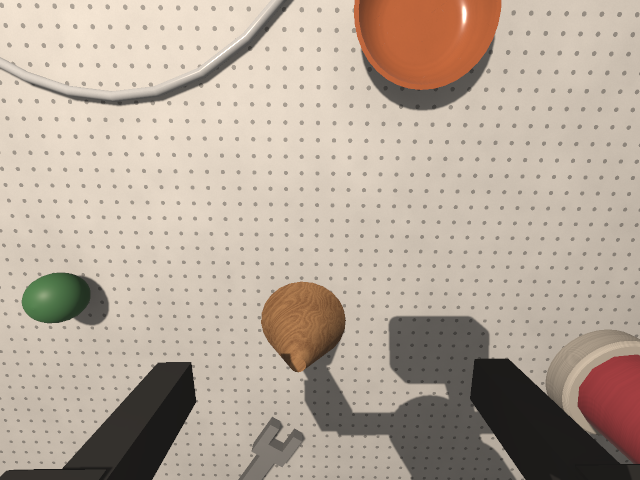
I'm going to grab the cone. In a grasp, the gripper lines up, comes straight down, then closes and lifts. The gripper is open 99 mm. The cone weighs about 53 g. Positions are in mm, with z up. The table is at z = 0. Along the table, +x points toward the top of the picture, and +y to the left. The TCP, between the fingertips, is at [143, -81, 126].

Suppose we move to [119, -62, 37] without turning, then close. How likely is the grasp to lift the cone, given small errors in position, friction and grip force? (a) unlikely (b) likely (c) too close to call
a

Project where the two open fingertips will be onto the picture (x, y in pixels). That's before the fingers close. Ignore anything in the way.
[228, 319] and [369, 317]

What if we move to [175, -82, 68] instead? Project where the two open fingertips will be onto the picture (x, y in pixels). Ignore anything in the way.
[239, 254] and [421, 251]

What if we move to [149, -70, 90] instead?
[204, 317] and [408, 314]
